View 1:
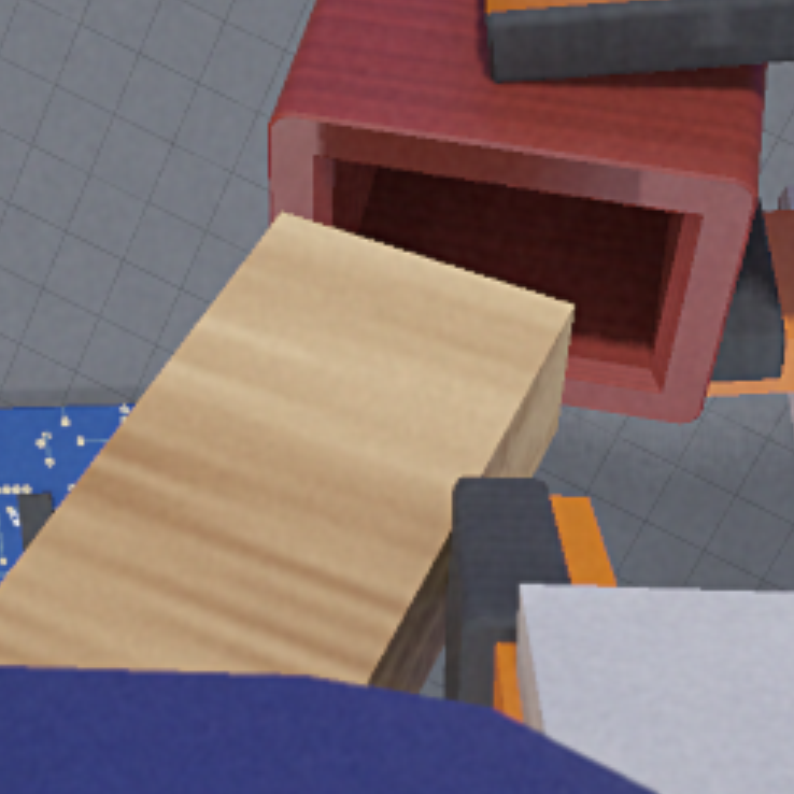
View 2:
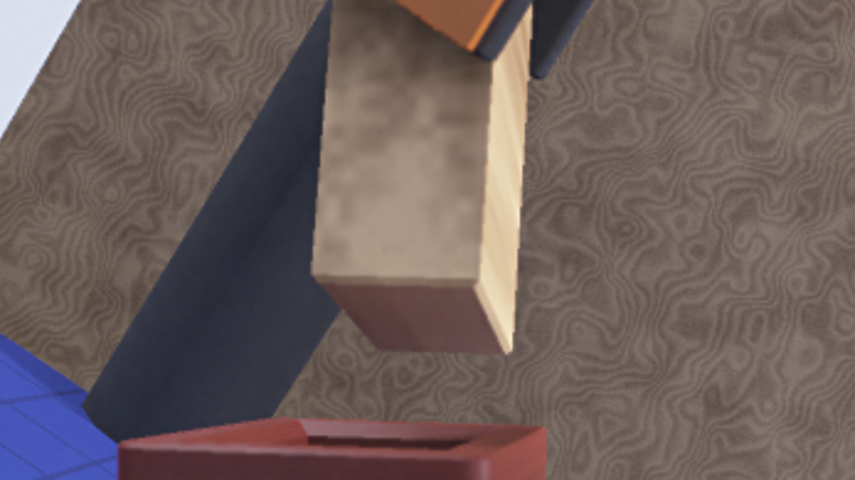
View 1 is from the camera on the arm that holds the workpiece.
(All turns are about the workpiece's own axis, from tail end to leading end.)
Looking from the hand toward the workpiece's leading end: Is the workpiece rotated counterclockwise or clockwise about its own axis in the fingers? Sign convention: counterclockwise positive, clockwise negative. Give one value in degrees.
-0.2
